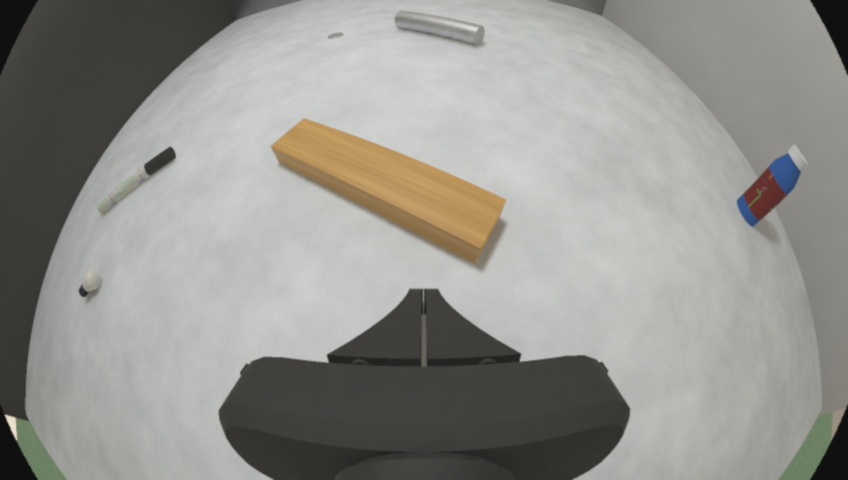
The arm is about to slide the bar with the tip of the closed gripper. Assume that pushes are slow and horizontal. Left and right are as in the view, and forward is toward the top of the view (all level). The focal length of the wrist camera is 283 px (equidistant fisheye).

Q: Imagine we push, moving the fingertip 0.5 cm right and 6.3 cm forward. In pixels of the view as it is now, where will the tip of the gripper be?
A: (432, 194)

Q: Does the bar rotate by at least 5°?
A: Yes
